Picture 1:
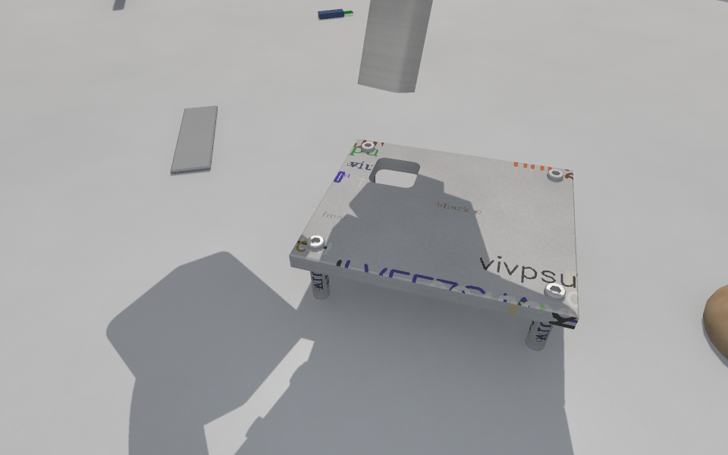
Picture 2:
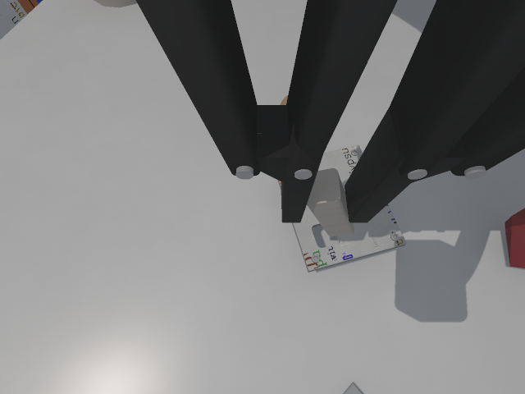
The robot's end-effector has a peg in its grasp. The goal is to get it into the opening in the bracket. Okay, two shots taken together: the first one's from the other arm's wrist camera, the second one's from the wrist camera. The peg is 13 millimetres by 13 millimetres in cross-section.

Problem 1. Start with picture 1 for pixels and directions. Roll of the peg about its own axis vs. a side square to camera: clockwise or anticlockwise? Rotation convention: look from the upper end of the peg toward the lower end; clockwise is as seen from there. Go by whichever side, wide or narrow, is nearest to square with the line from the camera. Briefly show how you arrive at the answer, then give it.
Across its lower end, its midline runs from (366, 83) to (407, 92)
Square to the camera, that would run from (363, 84) to (409, 92)
So it's rolled about 27° clockwise
So: clockwise
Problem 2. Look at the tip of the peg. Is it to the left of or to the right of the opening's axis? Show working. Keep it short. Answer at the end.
Lower end at (386, 88), opening at (394, 172)
Gap along the axis ≈ 28.0 mm
Pushed straight in, it lands at (384, 170)
Its miss has a component of 10.1 px to the left
Scale that way ≈ 3.16 px/mm
Offset = 10.1 / 3.16 = 3.2 mm
So: left
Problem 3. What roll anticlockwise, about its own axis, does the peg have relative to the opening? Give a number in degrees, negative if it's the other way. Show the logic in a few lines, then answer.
Across its lower end, its midline runs from (366, 83) to (407, 92)
Matched to the opening, that would run from (364, 83) to (408, 92)
So it's rolled about 15° clockwise
So: -15
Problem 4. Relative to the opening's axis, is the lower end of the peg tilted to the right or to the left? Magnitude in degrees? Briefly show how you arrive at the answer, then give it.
Lower end at (386, 88)
20 mm back along its center line: (400, 10)
If it were straight, that would be at (387, 12)
The difference has a component of 12.3 px to the right
At about 3.91 px/mm, that's 12.3 / 3.91 = 3.1 mm
Its upper end leans asin(3.1 / 20) = 9° that way, so its lower end points to the left
So: left, 9°
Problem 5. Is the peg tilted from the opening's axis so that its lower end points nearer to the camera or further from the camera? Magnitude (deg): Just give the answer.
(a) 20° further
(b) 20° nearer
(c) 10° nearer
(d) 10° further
b
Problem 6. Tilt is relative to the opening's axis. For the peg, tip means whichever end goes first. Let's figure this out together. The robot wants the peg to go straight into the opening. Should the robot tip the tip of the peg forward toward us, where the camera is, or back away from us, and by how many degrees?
Back away from us, 20 degrees.
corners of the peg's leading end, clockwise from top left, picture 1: (354, 83), (377, 83), (416, 92), (396, 93)
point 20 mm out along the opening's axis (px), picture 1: (396, 115)
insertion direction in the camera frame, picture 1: [0.02, 0.75, 0.66]
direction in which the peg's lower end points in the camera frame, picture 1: [-0.16, 0.91, 0.37]
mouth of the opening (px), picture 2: (325, 234)
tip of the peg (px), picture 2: (339, 222)
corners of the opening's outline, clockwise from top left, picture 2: (310, 226), (333, 220), (341, 242), (318, 248)
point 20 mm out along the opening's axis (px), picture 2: (333, 222)
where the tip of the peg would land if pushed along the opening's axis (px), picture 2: (328, 239)
